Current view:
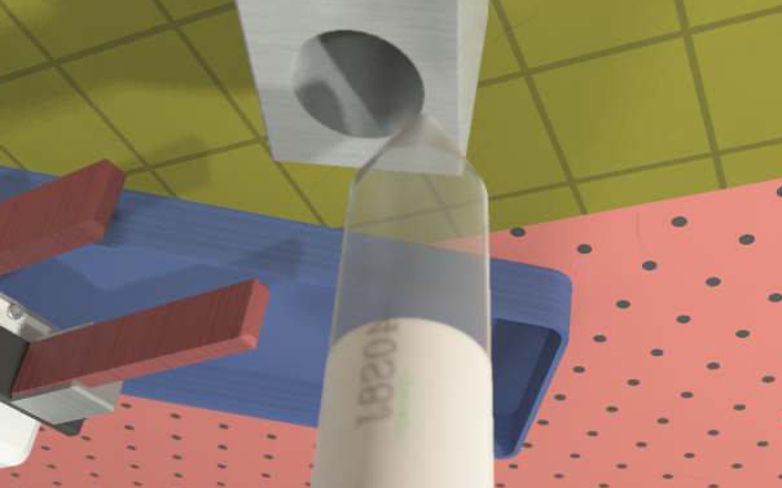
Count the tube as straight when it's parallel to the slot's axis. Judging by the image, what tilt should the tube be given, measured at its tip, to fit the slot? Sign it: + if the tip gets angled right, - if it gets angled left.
4°

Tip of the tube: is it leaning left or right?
Left.

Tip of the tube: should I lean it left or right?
Right.

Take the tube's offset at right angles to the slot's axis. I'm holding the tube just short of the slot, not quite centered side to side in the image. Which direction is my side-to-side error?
Rightward.

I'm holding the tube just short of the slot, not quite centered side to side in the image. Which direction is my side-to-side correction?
Leftward.

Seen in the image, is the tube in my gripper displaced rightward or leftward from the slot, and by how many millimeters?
Rightward, 14.6 mm

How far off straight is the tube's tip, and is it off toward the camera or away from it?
8°, away from the camera

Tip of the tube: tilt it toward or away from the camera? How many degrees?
Toward, 8°
